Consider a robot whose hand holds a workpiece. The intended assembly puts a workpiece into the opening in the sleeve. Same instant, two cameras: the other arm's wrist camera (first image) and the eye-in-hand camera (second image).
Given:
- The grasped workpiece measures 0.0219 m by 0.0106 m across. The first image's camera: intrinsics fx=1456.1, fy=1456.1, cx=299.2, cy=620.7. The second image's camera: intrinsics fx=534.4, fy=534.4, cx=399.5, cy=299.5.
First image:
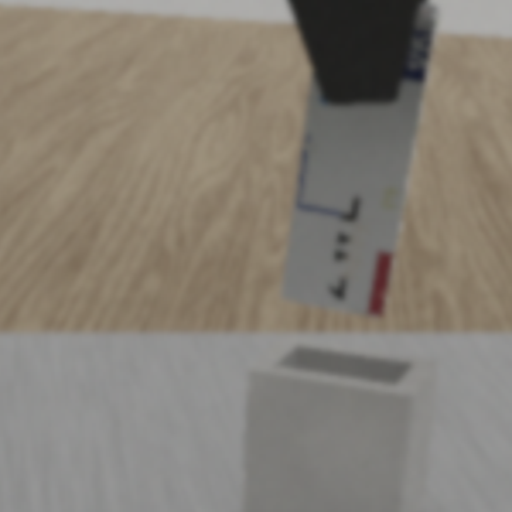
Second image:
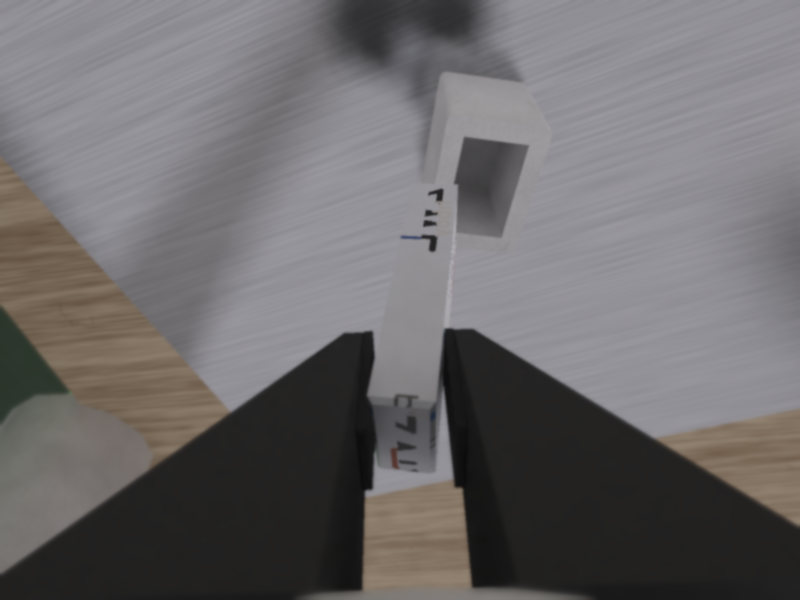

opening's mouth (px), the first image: (345, 364)
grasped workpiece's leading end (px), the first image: (334, 301)
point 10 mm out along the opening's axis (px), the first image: (348, 321)
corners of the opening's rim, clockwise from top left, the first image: (273, 366), (297, 345), (414, 363), (396, 385)
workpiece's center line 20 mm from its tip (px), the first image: (348, 210)
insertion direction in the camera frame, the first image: [-0.06, 0.88, 0.47]
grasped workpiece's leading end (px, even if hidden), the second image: (434, 220)
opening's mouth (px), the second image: (483, 190)
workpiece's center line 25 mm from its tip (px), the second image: (424, 290)
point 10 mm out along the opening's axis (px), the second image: (488, 208)
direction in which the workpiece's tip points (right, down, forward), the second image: [0.13, -0.70, 0.70]
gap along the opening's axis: 18.3 mm
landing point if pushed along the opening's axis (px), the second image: (431, 185)
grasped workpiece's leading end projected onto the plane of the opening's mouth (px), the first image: (328, 383)

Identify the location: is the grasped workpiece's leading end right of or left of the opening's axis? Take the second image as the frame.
left

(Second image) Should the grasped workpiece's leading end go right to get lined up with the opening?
yes

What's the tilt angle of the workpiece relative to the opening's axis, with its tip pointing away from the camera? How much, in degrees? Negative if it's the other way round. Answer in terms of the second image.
-4

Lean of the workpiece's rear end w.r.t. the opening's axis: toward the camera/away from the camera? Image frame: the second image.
away

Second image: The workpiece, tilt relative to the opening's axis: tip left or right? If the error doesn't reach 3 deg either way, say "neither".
right

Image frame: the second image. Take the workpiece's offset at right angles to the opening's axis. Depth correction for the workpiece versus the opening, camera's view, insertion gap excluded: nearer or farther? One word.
farther

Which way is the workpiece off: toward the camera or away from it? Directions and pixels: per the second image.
Toward the camera, 4.4 mm.

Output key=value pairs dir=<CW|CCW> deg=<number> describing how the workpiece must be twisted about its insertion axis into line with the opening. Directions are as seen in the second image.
dir=CW deg=10

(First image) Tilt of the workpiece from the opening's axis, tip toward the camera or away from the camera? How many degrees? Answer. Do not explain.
8 deg away

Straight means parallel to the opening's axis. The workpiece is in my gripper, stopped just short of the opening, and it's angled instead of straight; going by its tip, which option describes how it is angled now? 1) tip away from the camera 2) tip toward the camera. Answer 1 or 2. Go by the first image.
1
